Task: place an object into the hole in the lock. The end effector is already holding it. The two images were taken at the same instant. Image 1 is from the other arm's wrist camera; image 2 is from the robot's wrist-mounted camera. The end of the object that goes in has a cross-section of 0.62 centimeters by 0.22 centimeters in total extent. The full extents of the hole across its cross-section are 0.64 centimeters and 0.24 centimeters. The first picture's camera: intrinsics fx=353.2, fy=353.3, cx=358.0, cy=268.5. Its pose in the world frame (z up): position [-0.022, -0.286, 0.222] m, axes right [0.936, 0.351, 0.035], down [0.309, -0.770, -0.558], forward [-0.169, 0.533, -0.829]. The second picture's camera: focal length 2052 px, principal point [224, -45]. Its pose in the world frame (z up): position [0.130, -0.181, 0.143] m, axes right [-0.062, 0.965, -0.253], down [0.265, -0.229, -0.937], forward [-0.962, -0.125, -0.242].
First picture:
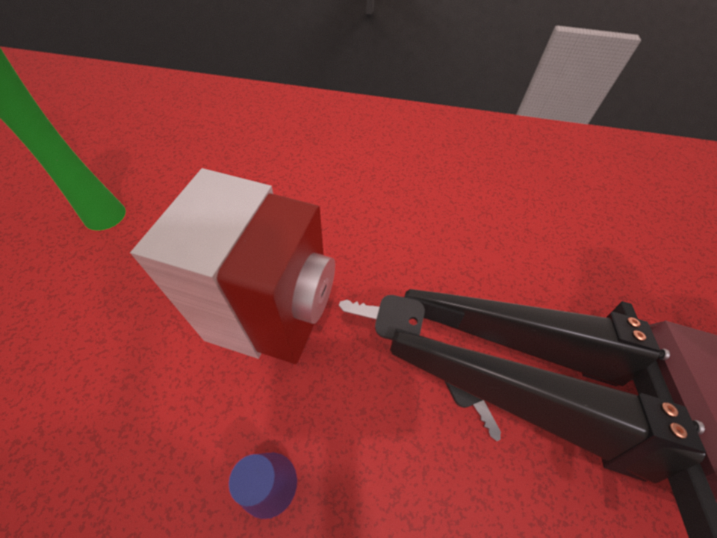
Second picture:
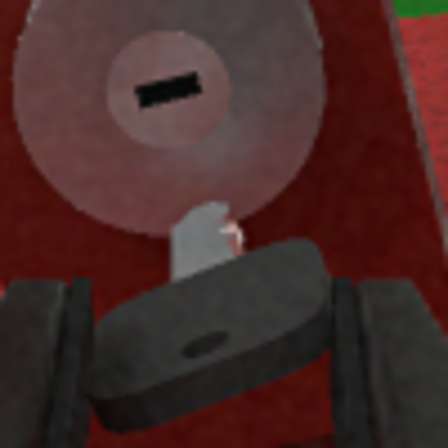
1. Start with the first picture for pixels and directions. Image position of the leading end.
[339, 304]
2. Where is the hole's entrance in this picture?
[323, 290]
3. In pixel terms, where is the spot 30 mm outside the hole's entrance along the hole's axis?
[387, 309]
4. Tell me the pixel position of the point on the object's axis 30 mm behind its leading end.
[401, 319]
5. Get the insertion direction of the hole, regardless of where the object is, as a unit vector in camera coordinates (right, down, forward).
[-0.95, -0.27, 0.14]
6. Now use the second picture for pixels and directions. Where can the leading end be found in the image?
[207, 215]
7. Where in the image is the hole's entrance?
[168, 90]
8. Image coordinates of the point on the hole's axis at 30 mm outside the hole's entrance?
[156, 202]
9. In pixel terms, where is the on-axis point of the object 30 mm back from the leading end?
[211, 336]
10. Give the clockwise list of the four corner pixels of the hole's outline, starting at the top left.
[133, 86], [196, 71], [203, 93], [140, 109]
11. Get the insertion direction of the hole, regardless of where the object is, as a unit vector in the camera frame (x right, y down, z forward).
[0.01, -0.25, 0.97]
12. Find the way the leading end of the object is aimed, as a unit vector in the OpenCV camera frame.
[-0.02, -0.21, 0.98]
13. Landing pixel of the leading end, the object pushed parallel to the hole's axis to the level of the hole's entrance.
[208, 188]
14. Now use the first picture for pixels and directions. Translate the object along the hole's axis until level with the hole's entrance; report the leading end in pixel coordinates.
[325, 300]
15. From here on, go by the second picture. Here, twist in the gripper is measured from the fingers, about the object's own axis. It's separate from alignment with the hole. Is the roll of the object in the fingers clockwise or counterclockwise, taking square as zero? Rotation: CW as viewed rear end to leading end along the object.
Counterclockwise
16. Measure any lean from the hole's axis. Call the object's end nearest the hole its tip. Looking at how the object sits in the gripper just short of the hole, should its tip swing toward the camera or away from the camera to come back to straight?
Its tip should swing 3° toward the camera.
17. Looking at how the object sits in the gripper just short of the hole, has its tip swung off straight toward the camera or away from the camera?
Its tip has swung 3° away from the camera.
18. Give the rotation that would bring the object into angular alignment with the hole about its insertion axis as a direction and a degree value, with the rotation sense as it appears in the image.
clockwise 7 deg
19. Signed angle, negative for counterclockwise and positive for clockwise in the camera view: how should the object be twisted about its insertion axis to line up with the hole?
7°
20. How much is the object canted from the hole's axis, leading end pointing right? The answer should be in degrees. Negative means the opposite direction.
-1
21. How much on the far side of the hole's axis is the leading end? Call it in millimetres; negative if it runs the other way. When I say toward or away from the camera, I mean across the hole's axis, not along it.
+10.0
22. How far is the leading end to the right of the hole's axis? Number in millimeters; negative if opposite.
+4.7
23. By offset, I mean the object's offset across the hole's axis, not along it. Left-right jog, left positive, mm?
4.7 mm
